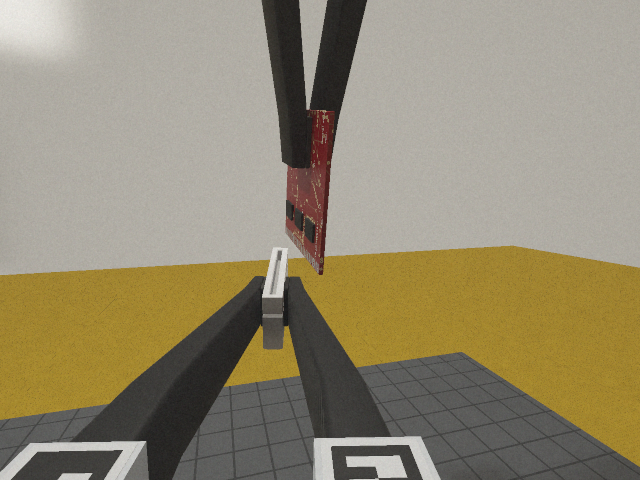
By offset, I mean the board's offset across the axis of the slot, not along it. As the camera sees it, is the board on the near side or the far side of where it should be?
the near side

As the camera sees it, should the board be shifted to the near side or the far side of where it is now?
the far side

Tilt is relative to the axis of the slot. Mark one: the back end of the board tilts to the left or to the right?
right

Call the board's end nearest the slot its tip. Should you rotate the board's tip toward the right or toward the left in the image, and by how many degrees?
Toward the right, 1.8°

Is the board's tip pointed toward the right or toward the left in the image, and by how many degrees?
Toward the left, 1.8°

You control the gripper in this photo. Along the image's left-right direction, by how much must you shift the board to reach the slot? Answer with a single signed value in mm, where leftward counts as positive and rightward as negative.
+10.6 mm

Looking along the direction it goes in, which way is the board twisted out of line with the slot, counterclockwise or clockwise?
It's twisted 17.3° counterclockwise out of line.
